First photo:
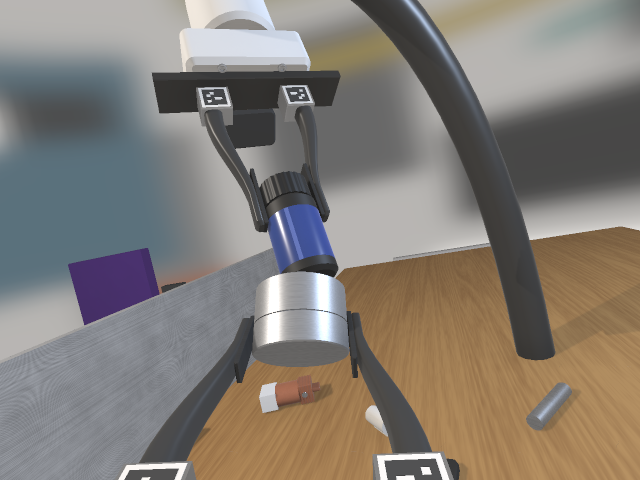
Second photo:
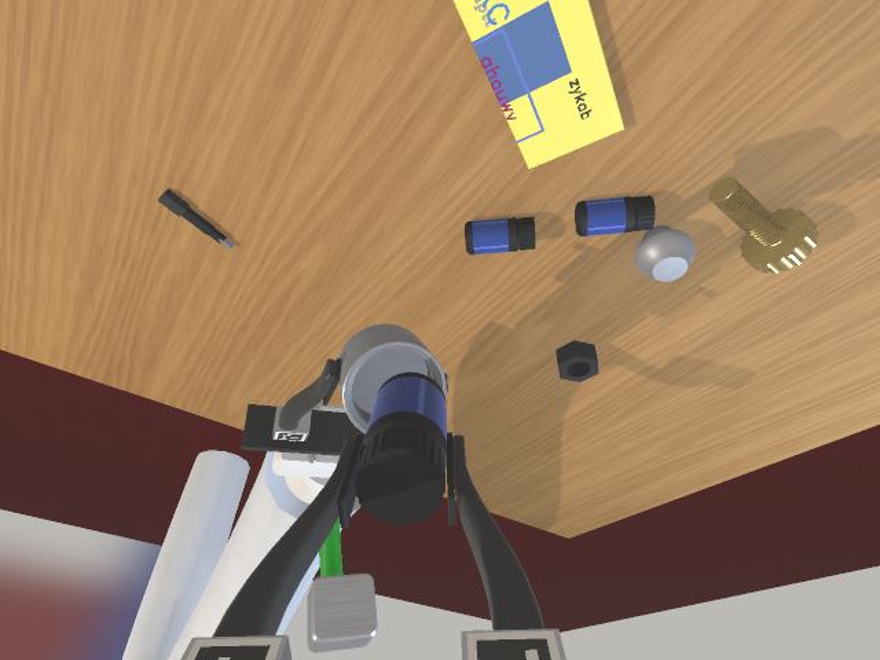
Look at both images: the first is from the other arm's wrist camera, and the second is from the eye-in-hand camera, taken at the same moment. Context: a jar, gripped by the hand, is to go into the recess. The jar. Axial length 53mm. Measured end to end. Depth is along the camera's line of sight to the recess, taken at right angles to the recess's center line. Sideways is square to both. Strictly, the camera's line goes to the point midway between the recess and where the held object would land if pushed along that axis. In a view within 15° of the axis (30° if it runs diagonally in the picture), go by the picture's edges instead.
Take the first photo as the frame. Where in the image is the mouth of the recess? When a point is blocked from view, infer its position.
(300, 291)
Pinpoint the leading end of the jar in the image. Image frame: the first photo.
(312, 280)
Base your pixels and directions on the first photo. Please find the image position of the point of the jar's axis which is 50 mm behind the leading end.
(284, 191)
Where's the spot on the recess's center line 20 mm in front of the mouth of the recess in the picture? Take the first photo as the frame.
(300, 253)
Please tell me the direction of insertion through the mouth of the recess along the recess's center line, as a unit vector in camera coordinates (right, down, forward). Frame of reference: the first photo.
[0.03, 0.85, -0.53]
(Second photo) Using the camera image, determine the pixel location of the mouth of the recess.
(396, 392)
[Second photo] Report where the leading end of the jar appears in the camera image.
(411, 402)
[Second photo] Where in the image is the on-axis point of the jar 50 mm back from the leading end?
(400, 481)
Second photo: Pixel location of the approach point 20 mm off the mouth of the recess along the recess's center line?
(407, 413)
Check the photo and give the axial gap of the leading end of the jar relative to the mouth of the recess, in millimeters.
4.1 mm
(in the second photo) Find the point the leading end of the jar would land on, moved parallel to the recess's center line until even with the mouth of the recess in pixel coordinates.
(408, 398)
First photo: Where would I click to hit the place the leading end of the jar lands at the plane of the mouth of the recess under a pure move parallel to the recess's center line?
(312, 289)
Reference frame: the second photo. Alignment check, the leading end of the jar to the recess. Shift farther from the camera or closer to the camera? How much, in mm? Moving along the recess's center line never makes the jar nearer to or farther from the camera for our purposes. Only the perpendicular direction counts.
Closer, 4.9 mm
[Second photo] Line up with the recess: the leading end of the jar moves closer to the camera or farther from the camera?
Closer
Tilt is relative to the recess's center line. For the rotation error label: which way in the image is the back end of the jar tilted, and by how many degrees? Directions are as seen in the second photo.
Left, 16°
